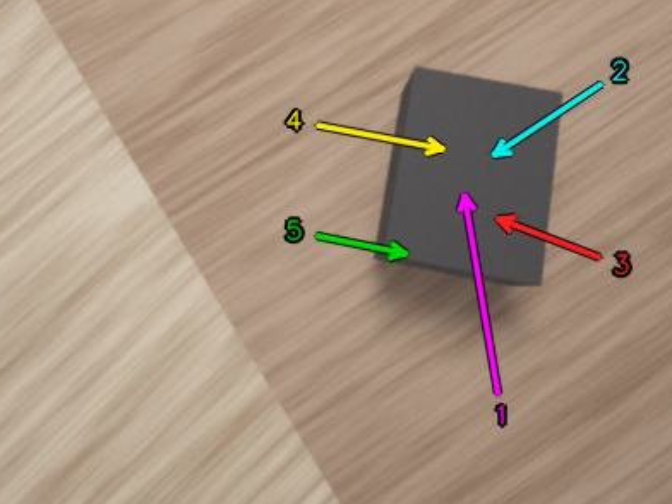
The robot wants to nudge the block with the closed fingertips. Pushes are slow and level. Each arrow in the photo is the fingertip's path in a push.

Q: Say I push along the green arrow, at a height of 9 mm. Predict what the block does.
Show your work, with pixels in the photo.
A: The push goes from (317, 236) to (405, 253).
In the photo, it goes mostly right.
The center of mass is at (464, 179). Projected to the push's height, it's at (460, 181).
The push's line passes below the center of mass.
Pushing right, below the center of mass, turns it counterclockwise.
Answer: It slides, and turns counterclockwise by about 15° (seen from above).
